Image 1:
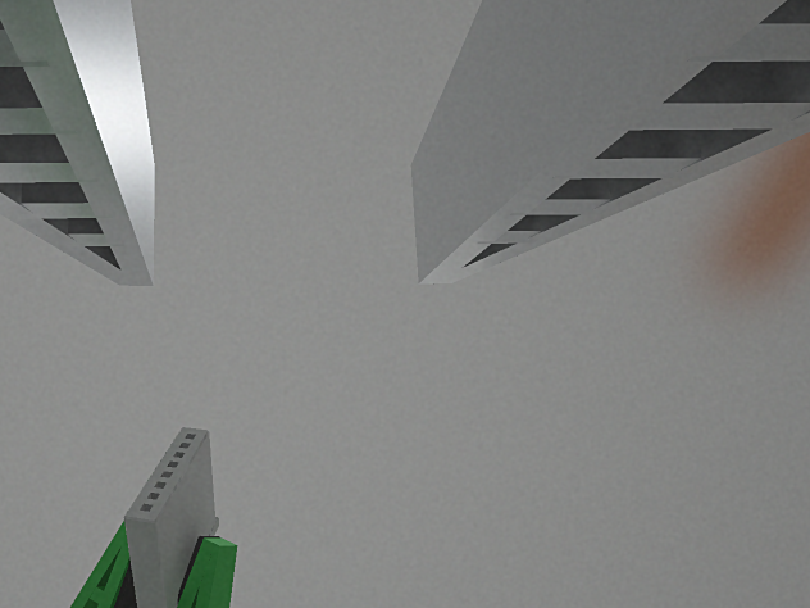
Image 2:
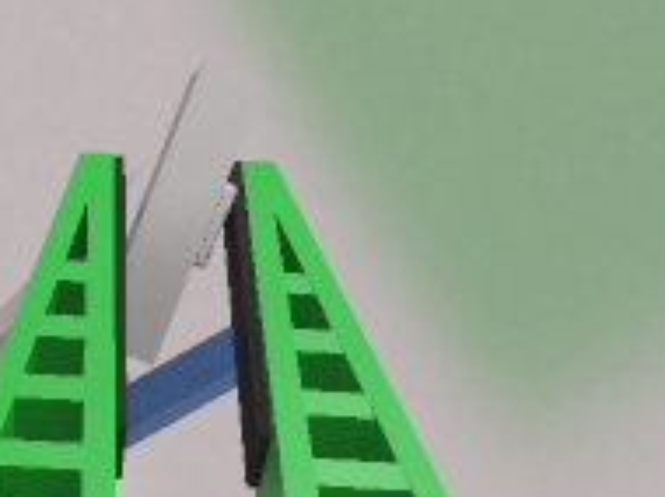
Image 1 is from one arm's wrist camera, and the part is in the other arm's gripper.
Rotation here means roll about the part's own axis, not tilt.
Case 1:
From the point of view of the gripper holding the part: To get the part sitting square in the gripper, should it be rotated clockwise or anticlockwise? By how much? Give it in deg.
anticlockwise, 18°
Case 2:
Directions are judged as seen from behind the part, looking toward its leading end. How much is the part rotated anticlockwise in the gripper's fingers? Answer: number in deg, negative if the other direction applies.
-18
